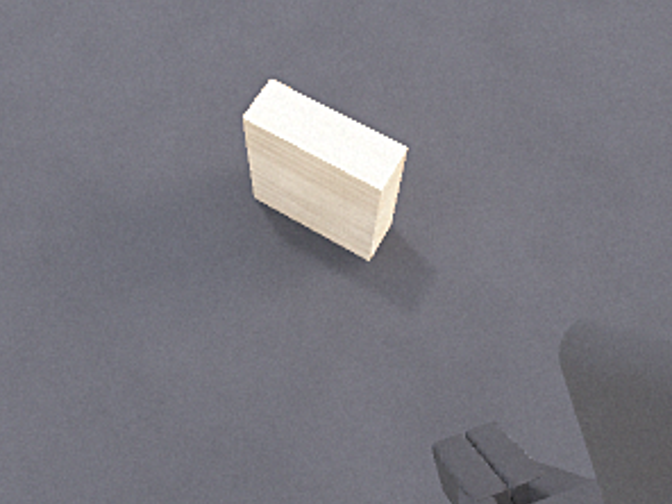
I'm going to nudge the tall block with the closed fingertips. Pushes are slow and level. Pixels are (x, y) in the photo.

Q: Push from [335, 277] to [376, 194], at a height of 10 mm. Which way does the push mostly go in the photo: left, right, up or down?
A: up

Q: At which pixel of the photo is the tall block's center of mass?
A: [322, 175]

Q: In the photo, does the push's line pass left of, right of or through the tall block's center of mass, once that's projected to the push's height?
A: Right of it

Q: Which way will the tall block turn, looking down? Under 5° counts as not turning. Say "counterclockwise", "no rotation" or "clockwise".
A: counterclockwise
